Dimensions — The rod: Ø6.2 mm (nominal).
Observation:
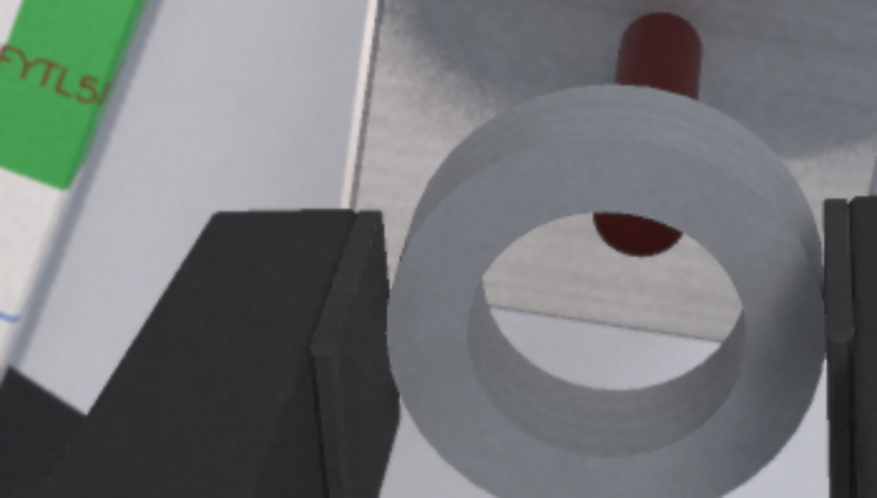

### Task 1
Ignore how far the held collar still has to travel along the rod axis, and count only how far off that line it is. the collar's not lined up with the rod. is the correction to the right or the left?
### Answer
to the right
